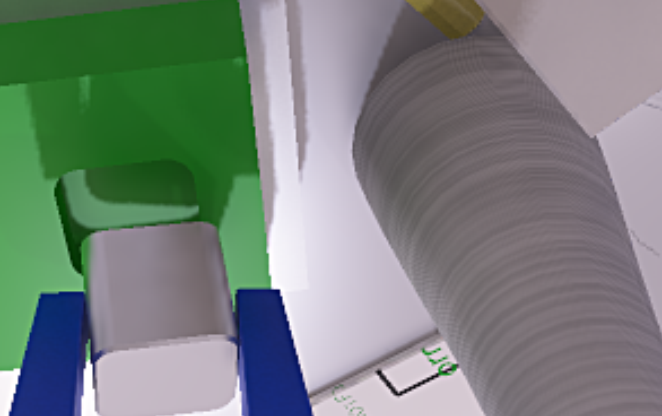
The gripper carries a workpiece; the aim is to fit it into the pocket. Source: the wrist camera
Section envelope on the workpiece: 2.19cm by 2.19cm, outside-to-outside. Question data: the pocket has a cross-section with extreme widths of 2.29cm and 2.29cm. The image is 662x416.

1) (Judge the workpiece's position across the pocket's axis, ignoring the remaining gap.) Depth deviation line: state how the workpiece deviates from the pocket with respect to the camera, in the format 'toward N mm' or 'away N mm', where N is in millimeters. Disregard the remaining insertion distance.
away 2.3 mm
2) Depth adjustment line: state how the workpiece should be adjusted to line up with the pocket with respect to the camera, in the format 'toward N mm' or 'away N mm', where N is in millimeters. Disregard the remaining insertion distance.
toward 2.3 mm
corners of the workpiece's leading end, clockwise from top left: (82, 231), (216, 219), (211, 295), (89, 307)
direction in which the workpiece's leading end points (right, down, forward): [-0.16, -0.76, 0.62]
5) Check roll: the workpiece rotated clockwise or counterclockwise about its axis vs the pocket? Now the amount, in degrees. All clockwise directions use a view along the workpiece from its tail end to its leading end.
clockwise, 7°
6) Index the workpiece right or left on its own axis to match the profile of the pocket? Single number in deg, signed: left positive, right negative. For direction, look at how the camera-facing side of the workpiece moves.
+7
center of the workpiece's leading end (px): (150, 265)
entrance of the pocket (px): (131, 221)
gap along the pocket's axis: 8.7 mm
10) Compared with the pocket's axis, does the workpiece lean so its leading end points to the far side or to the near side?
near side
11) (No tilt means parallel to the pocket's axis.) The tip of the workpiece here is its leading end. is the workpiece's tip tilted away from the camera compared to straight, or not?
no
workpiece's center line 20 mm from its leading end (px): (165, 371)
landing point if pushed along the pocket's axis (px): (150, 232)
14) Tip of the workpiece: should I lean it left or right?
Right.
